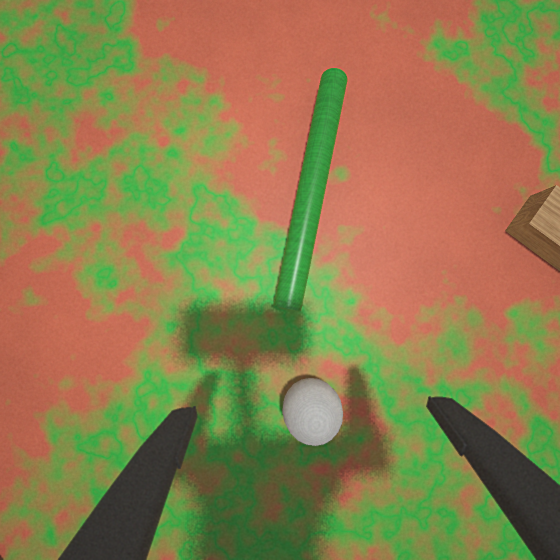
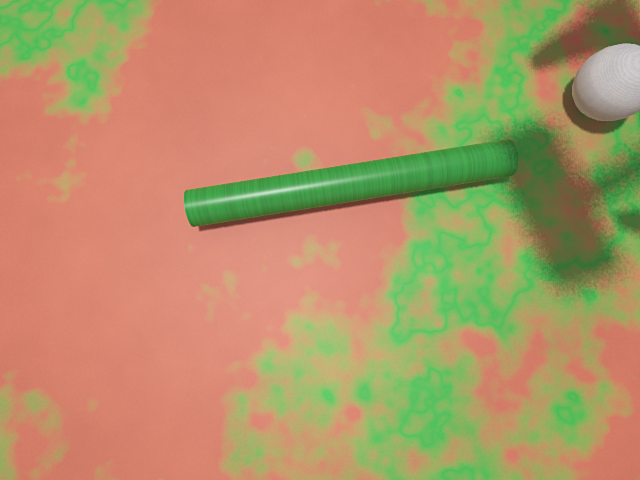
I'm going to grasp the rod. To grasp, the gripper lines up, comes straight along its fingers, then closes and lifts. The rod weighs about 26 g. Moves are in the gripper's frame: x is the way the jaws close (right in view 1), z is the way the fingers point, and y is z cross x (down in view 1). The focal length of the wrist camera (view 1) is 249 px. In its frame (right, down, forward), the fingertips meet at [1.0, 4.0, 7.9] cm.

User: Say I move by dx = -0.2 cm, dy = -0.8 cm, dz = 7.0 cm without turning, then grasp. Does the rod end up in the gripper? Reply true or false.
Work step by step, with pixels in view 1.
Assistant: Open fingertips: [226, 296] and [355, 291]
Their height above the table: 0.9 cm
Way in: clear.
The fingers overlap it by 0.9 cm from their tips.
Width at the pads: 1.7 cm
Once gripped, the pads press on it about 15° from head-on.
Weight: about 26 g
Center of mass: [311, 190]
The pads can hold that.
Answer: true

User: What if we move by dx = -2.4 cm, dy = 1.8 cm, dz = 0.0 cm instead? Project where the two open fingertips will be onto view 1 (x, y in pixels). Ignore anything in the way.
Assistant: [132, 454] and [346, 444]

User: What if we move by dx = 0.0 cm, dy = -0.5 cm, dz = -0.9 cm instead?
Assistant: [184, 424] and [449, 413]

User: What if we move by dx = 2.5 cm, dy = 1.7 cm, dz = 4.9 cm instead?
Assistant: [276, 353] and [414, 348]

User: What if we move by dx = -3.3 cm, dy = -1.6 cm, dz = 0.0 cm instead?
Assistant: [75, 375] and [326, 365]

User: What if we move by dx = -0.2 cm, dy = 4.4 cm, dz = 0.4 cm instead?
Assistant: [211, 485] and [396, 477]

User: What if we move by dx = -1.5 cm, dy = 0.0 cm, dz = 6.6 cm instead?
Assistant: [203, 312] and [333, 307]

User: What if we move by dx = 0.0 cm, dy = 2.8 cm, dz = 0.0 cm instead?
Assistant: [208, 470] and [412, 461]
